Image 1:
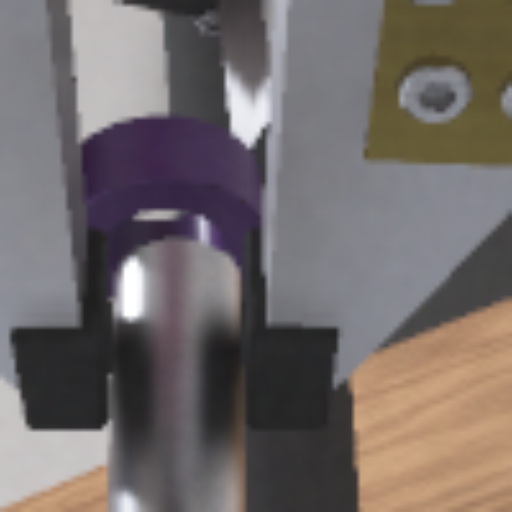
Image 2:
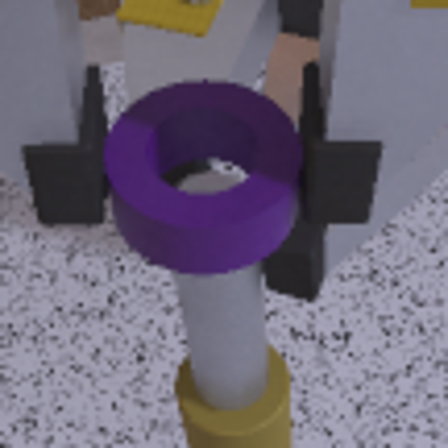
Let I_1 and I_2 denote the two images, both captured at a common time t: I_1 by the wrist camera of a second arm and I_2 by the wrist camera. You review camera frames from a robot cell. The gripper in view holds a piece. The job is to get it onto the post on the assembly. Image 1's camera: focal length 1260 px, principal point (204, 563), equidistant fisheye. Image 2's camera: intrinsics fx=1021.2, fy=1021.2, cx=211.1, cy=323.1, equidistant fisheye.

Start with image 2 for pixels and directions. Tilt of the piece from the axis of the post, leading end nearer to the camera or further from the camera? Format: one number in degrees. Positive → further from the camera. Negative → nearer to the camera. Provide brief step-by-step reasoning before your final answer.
If it were straight, the piece would be seen about 39° from end-on
It's seen about 39° from end-on
Its rear end leans 39 - 39 = 0°
So: 0
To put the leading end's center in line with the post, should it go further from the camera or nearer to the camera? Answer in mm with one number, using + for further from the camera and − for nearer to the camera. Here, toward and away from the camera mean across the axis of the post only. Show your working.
Image 2: leading end at (204, 199), post at (209, 199)
Image 1: leading end at (162, 248), post at (177, 265)
Let g be the gap along the axis, d the offset away from image 2's camera, and s the offset to the right in image 2
s ≈ -0.6 mm
In image 2 it looks 0.1 mm out along the axis: 0.62 g + 0.78 d = 0.1
In image 1 it looks -1.8 mm across the axis (right is positive): 0.44 d - 0.9 s = -1.8
Solving: g = 6.9 mm, d = -5.3 mm
So: 5.3
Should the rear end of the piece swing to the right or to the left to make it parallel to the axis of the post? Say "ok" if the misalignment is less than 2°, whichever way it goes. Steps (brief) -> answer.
Leading end at (204, 199)
10 mm back along its center line: (203, 149)
If it were straight, that would be at (198, 150)
The difference has a component of 5.2 px to the right
At about 7.97 px/mm, that's 5.2 / 7.97 = 0.7 mm
Its rear end leans asin(0.7 / 10) = 4° that way, so its leading end points to the left
So: left
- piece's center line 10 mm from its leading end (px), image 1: (159, 185)
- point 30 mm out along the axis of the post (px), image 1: (179, 86)
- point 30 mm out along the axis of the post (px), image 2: (189, 45)
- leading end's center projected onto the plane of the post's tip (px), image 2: (208, 230)
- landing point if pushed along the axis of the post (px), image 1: (161, 293)
